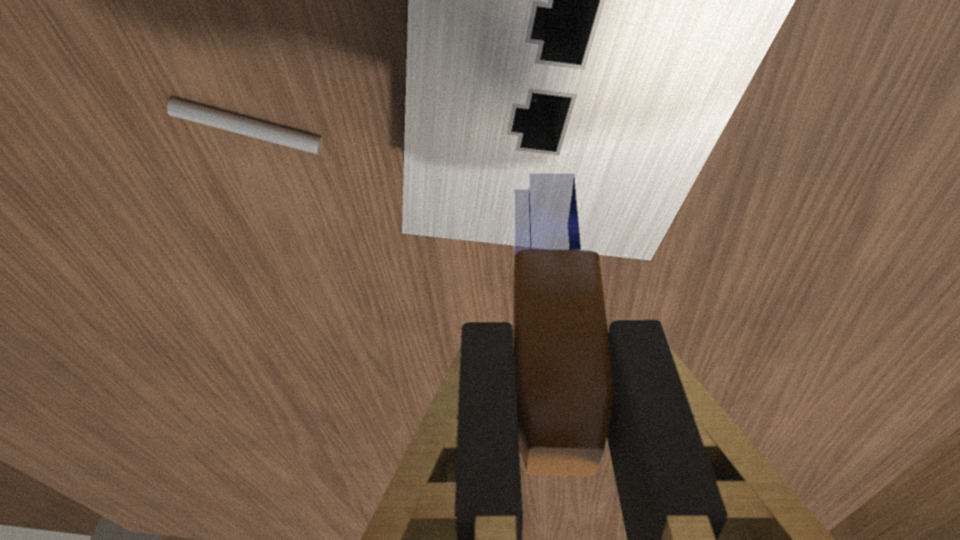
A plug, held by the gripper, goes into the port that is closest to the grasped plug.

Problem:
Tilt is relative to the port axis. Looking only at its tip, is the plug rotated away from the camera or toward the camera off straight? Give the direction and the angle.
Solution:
Toward the camera, 3°

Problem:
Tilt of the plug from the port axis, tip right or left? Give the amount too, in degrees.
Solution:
0°

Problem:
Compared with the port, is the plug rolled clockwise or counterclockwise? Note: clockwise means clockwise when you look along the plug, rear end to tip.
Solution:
Counterclockwise

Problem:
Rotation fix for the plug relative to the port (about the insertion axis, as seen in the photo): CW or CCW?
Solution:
CW

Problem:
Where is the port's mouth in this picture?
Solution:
(544, 123)

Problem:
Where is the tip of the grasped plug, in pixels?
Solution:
(549, 199)

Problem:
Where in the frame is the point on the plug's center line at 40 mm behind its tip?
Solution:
(562, 454)

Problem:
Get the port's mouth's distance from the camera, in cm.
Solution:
10.6 cm

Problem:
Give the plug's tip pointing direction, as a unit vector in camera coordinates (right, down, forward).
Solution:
[0.04, -0.81, 0.59]

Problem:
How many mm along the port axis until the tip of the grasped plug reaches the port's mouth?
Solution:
19 mm

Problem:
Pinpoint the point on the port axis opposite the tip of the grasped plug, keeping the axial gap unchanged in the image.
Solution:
(549, 199)

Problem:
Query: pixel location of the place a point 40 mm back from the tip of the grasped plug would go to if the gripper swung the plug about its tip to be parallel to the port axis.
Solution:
(563, 447)

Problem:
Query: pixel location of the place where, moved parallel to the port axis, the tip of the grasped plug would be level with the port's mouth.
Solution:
(544, 123)
